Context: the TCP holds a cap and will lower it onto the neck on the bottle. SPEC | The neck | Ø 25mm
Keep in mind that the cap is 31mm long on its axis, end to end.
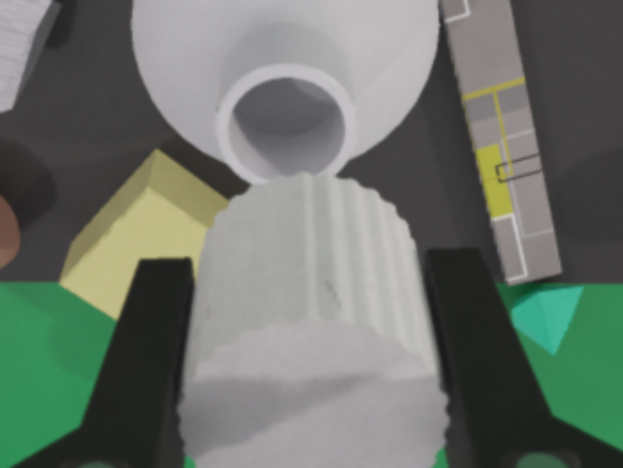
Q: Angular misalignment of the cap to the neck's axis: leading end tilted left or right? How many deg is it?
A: 1° right
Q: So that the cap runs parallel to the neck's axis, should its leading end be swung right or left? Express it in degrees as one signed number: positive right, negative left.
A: -1
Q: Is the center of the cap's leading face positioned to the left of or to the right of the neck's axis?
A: right
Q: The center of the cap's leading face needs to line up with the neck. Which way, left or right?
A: left
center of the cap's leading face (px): (307, 268)
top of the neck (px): (286, 131)
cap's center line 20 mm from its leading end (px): (310, 362)
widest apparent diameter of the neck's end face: 137 px
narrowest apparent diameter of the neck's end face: 123 px
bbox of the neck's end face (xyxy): [217, 67, 355, 190]
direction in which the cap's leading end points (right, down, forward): [0.03, -0.56, 0.83]
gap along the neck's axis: 40.9 mm
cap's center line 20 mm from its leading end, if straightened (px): (312, 366)
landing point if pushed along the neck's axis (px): (301, 129)
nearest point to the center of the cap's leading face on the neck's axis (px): (289, 271)
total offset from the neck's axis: 2.6 mm
